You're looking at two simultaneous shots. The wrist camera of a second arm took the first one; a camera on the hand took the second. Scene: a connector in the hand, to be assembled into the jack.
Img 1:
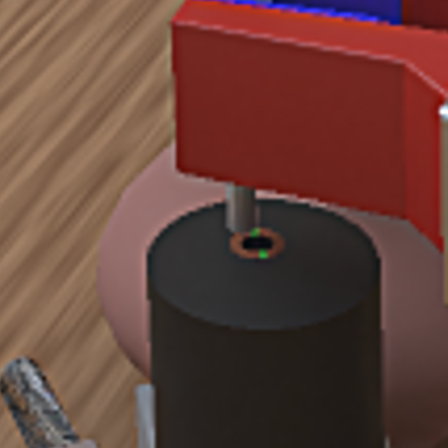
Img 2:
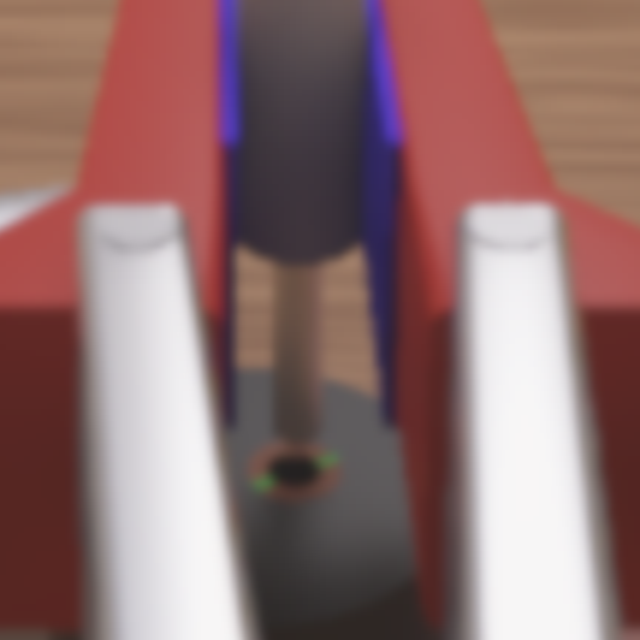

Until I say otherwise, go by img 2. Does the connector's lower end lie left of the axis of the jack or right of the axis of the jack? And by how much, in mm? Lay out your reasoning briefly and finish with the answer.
Bottom at (296, 436), jack at (294, 470)
Gap along the axis ≈ 1.6 mm
Pushed straight in, it lands at (296, 454)
Its miss has a component of 1.8 px right
Scale that way ≈ 12.61 px/mm
Offset = 1.8 / 12.61 = 0.1 mm
So: 0.1 mm right

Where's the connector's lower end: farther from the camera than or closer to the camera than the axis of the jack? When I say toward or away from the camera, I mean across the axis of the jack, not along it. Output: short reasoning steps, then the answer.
Img 2: bottom at (296, 436), jack at (294, 470)
Img 1: bottom at (242, 229), jack at (257, 243)
Let g be the gap along the axis, d the offset away from img 2's camera, and s the offset to the right in img 2
s ≈ 0.1 mm
In img 2 it looks 2.5 mm out along the axis: 0.81 g + 0.58 d = 2.5
In img 1 it looks -1.9 mm across the axis (right is positive): -0.93 d + 0.36 s = -1.9
Solving: g = 1.6 mm, d = 2.1 mm
So: Farther
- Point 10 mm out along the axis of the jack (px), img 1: (254, 177)
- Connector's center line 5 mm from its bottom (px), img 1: (241, 197)
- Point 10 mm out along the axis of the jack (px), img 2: (295, 357)
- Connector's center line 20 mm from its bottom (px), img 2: (298, 208)
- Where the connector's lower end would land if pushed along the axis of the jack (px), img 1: (243, 240)

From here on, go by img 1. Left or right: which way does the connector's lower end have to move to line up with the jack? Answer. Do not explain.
Right

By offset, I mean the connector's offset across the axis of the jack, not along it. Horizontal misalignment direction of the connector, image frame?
left
